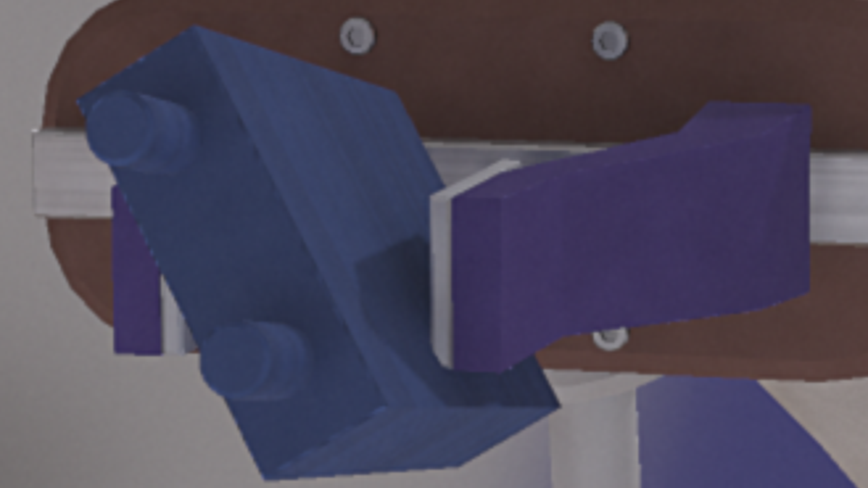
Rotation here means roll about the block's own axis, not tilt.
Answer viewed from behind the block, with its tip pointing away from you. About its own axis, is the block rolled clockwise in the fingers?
yes
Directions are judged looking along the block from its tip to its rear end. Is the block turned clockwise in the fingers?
no
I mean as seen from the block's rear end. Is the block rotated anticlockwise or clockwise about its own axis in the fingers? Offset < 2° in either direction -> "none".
clockwise
